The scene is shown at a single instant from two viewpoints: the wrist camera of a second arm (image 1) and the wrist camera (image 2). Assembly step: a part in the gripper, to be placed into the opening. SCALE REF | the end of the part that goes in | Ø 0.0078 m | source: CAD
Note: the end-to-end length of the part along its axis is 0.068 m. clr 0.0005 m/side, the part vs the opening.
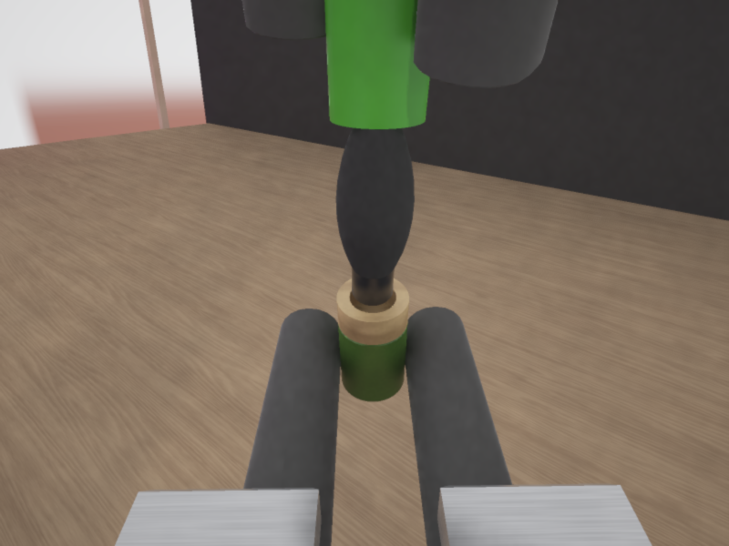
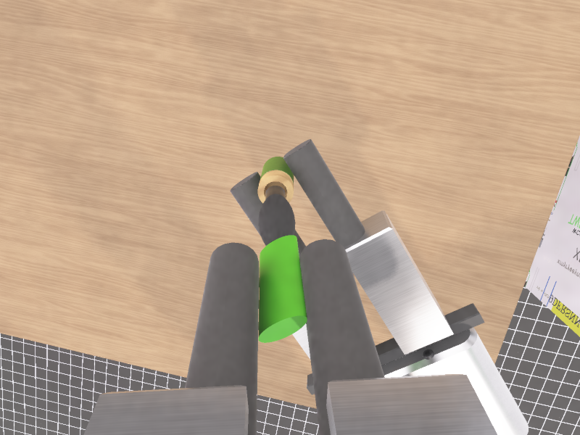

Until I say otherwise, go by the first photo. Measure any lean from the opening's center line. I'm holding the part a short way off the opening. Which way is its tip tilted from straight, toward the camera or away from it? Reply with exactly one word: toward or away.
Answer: away
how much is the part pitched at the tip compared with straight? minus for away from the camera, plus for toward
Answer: -6°
